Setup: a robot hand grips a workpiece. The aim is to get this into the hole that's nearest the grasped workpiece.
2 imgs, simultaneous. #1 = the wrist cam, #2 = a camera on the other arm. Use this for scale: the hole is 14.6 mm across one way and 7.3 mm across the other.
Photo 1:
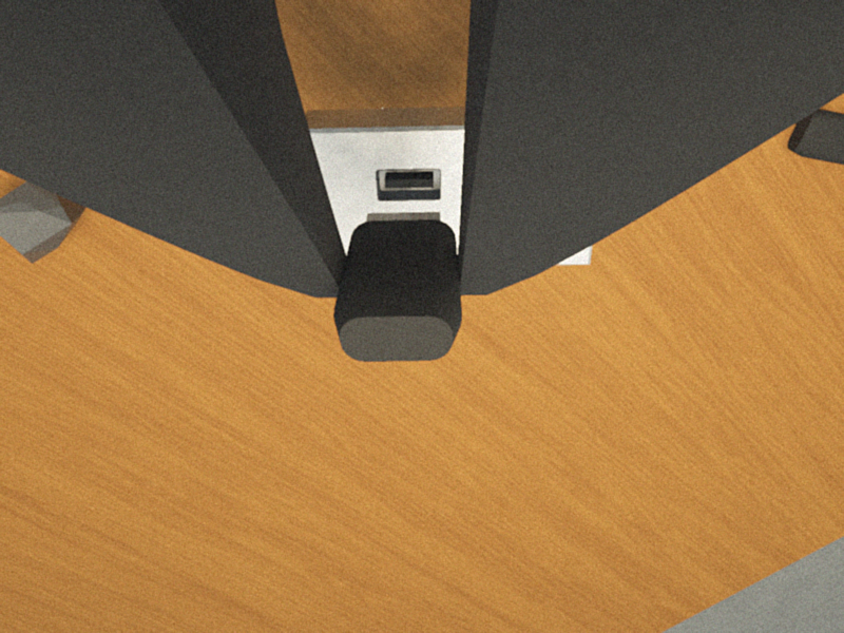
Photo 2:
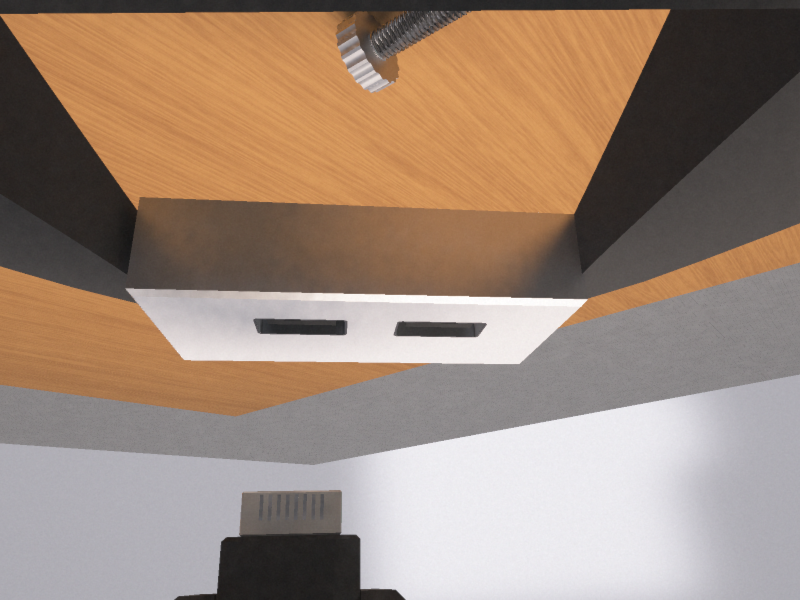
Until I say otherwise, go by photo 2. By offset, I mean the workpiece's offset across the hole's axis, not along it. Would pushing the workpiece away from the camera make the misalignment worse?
No

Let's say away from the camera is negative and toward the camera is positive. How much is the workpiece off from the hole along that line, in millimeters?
+1.6 mm
